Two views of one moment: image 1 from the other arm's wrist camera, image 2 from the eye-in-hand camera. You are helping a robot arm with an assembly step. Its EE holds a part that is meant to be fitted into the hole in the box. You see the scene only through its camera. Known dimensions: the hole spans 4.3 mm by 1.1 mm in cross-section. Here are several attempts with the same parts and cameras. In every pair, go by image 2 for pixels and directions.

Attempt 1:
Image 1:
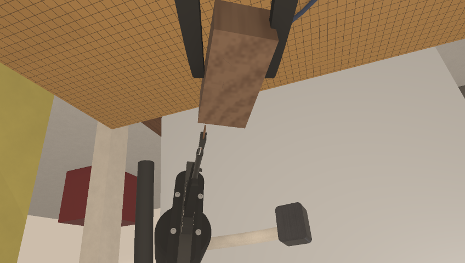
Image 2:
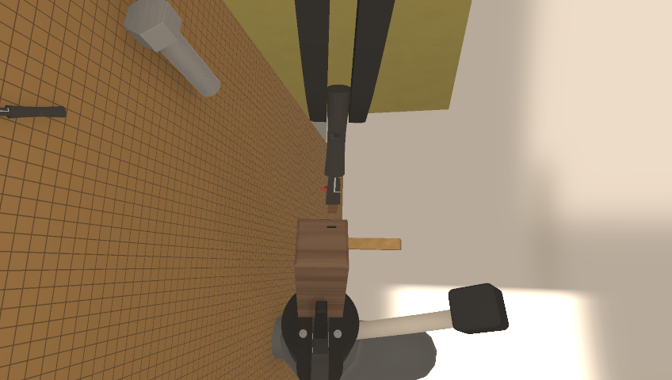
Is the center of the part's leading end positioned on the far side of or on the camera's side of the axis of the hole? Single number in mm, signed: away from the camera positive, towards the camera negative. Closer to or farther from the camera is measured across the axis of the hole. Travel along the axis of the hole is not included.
0.0

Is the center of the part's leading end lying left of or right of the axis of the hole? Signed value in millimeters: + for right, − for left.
0.0

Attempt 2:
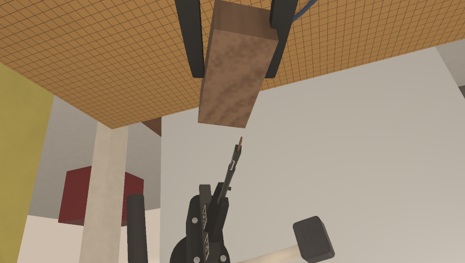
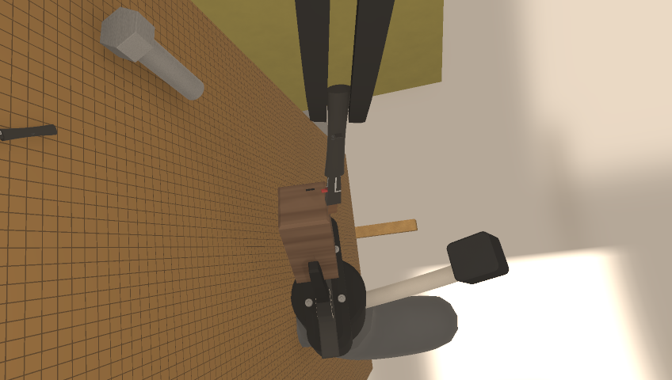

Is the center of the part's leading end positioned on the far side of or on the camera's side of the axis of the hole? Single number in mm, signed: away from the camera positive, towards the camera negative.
-20.2

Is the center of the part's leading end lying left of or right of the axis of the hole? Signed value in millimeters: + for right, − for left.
8.0

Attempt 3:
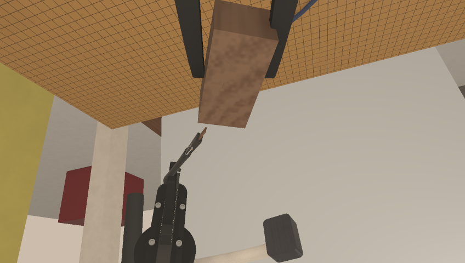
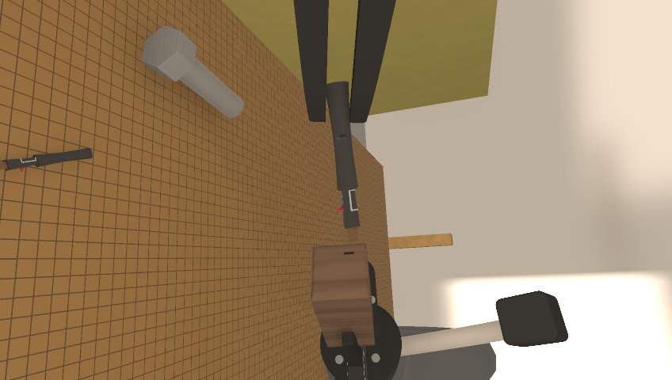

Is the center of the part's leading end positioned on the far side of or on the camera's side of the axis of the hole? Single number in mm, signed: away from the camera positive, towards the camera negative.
-0.5

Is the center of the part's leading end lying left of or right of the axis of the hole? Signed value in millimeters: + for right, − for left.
2.7

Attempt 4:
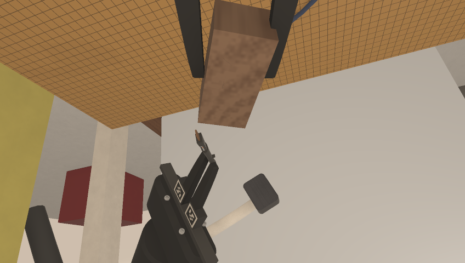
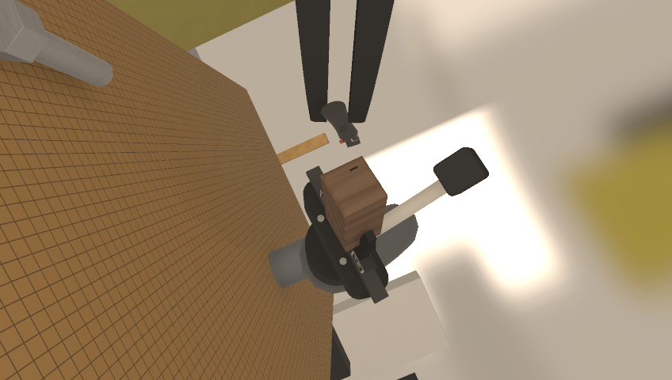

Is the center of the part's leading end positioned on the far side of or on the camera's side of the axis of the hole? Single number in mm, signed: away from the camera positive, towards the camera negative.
5.7

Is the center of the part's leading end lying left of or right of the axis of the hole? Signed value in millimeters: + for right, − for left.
0.4

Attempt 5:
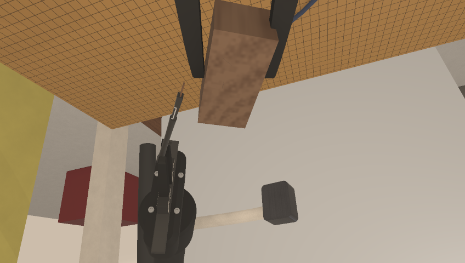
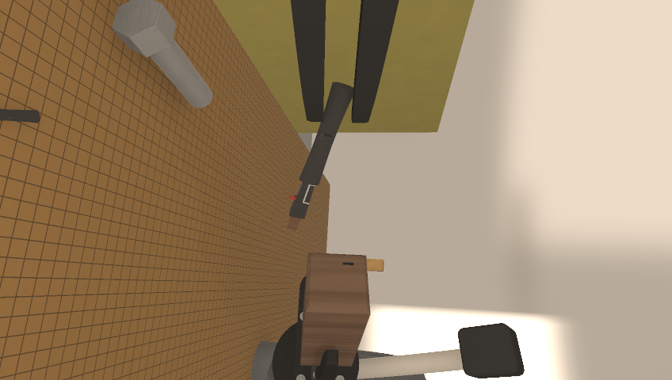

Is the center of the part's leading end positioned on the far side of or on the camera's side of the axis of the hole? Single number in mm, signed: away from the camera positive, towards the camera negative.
12.8

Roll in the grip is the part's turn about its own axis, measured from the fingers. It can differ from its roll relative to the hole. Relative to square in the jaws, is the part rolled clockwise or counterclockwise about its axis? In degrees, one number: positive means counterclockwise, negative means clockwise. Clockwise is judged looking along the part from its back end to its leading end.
3

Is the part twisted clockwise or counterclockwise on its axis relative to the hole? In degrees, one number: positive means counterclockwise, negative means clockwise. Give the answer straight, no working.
1

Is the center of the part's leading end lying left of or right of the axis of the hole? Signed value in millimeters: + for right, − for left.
-24.1
